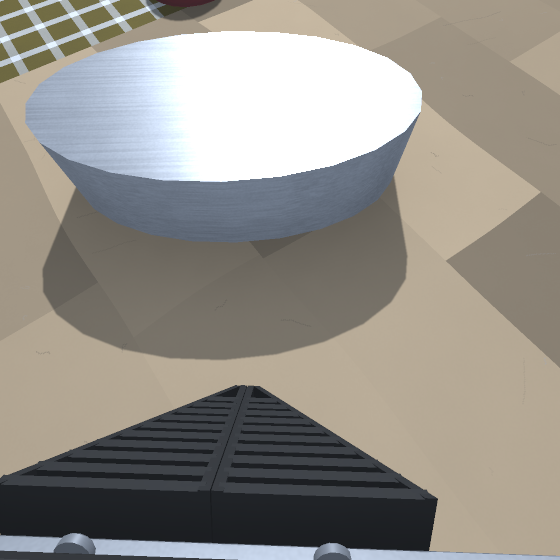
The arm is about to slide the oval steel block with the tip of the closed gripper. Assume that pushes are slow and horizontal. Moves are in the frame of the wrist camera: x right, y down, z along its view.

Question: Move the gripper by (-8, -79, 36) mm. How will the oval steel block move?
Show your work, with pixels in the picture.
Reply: The push goes from (247, 402) to (234, 163).
In the picture, it goes mostly up.
The center of mass is at (231, 138).
The push's line passes through the center of mass.
Pushing up, through the center of mass, slides it with almost no turn.
Answer: It slides along with almost no turn.
